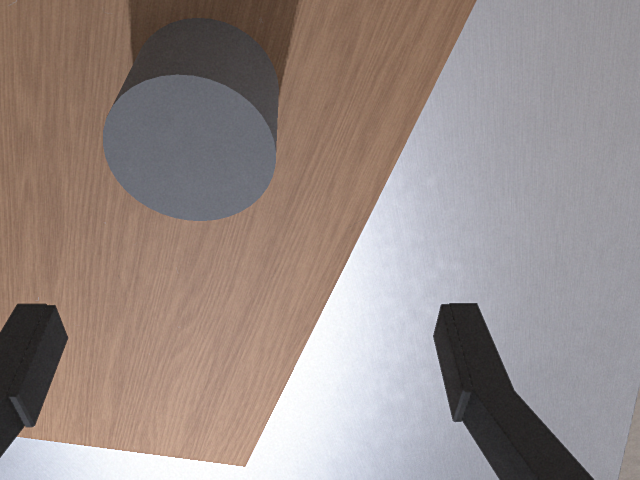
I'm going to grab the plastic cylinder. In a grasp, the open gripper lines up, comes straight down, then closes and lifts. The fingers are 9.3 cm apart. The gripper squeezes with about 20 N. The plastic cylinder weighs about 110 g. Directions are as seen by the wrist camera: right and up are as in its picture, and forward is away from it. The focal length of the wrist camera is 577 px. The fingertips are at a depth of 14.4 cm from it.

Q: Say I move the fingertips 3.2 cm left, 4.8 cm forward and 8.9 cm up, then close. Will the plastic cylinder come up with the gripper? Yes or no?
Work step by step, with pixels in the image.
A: Open fingertips: [29, 28] and [311, 34]
Their height above the table: 2.4 cm
Way in: clear.
The fingers overlap it by 2.4 cm from their tips.
They only catch its edge, so the first finger pushes it aside.
Answer: No

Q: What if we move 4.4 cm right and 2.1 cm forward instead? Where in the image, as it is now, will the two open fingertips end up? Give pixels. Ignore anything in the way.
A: [252, 310] and [574, 309]
